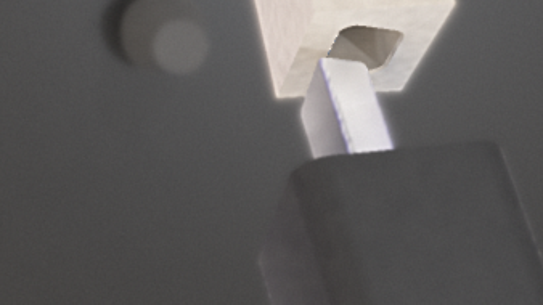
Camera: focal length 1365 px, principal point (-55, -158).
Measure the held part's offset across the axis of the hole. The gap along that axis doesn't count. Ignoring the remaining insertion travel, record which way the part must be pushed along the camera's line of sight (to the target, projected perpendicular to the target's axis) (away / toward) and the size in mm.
Away, 1 mm

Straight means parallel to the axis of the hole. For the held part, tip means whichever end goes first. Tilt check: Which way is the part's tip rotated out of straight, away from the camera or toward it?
The tip is rotated 4° away from the camera.

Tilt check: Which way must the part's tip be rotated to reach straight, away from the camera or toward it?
The tip must be rotated 4° toward the camera.

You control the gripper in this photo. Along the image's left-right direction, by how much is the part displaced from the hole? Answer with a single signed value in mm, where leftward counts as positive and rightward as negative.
+2 mm

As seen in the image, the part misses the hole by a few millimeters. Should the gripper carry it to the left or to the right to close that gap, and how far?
To the right, 2 mm

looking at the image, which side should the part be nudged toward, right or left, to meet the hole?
right

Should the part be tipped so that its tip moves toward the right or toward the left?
Its tip should move toward the right.

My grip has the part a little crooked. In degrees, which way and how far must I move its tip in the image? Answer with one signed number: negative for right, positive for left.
-4°

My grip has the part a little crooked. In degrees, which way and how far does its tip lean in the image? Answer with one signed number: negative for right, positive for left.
4°
